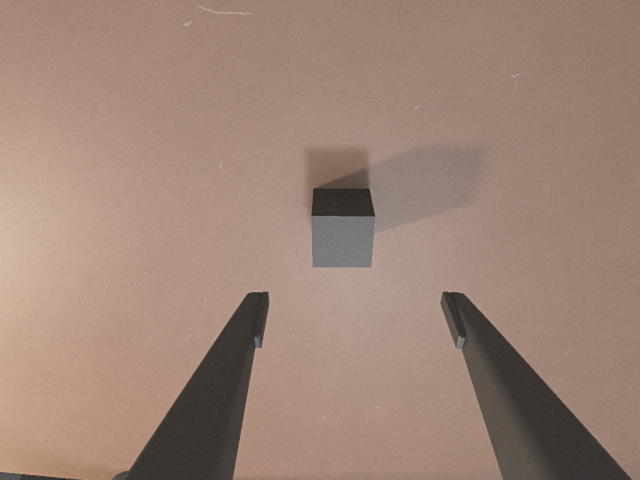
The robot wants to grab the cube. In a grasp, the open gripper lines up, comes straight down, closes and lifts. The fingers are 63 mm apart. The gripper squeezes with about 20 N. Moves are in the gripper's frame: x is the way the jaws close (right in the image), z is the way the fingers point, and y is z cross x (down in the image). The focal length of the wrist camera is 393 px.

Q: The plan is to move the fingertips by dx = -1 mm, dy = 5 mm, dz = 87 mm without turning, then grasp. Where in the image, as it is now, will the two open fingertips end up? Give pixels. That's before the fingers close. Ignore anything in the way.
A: [287, 200] and [400, 200]

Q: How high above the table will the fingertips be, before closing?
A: 31 mm

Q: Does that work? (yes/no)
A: no
